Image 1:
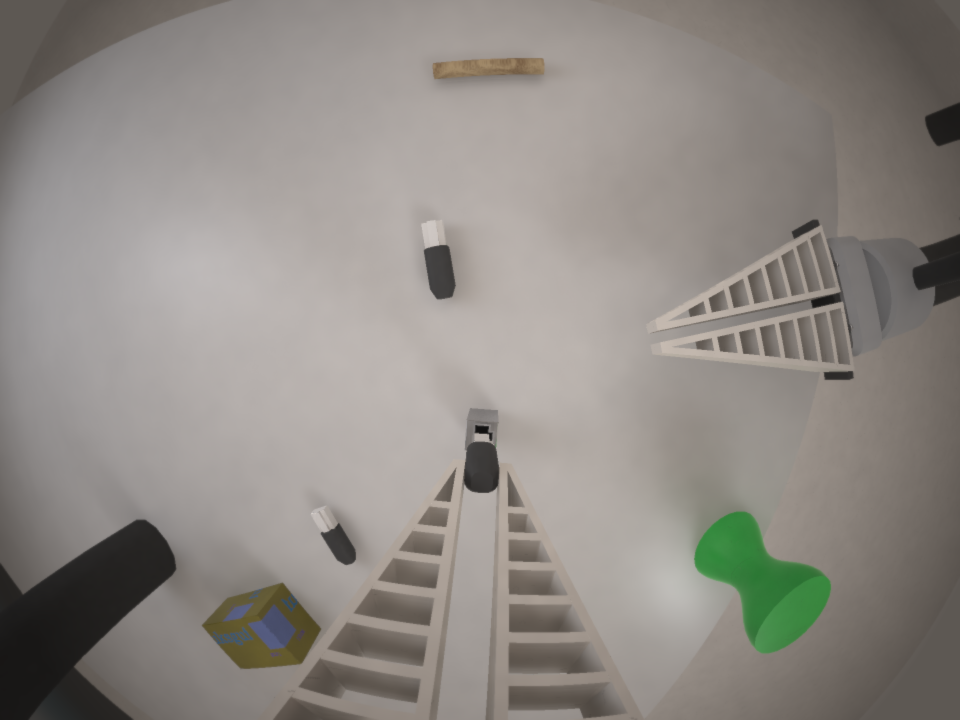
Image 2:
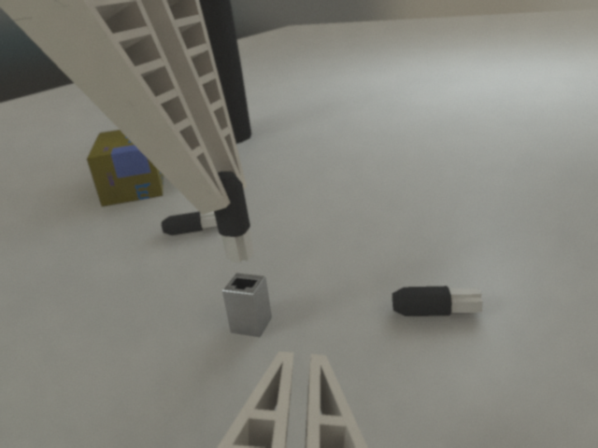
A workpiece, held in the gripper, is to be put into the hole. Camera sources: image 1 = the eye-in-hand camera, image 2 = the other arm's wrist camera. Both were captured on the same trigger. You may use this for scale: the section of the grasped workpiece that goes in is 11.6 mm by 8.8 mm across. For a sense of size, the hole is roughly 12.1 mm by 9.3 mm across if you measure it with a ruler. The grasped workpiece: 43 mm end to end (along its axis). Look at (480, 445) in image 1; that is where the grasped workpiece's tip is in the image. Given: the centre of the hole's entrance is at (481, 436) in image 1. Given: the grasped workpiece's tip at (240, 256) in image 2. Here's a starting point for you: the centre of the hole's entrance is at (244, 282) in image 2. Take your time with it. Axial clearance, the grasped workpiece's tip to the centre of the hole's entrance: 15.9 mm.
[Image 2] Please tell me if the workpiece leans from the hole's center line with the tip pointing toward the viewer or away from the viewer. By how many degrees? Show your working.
If it were straight, the workpiece would be seen about 60° from end-on
It's seen about 58° from end-on
Its back end leans 60 - 58 = 2° toward the viewer, so its tip points away from the viewer
Answer: 2 degrees away
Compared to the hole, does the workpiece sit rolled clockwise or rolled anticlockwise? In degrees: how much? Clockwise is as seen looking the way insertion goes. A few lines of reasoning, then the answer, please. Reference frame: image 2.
Across its tip, its midline runs from (229, 255) to (251, 257)
Matched to the hole, that would run from (229, 255) to (251, 257)
So it's rolled about 0°
Answer: 0 degrees
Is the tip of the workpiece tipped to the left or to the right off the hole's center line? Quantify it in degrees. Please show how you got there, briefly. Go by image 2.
Tip at (240, 256)
30 mm back along its center line: (228, 201)
If it were straight, that would be at (230, 200)
The difference has a component of 1.7 px to the left
At about 2.21 px/mm, that's 1.7 / 2.21 = 0.8 mm
Its back end leans asin(0.8 / 30) = 2° that way, so its tip points to the right
Answer: 2 degrees right
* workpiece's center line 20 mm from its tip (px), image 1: (481, 460)
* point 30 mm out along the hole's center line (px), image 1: (478, 456)
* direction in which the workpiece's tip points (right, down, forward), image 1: [-0.01, -0.11, 0.99]
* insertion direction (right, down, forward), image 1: [0.04, -0.10, 0.99]
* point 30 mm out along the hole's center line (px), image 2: (234, 230)
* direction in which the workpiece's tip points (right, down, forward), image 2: [0.11, 0.86, 0.50]
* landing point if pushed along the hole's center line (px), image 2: (245, 283)
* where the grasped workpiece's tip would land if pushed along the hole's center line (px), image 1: (482, 435)
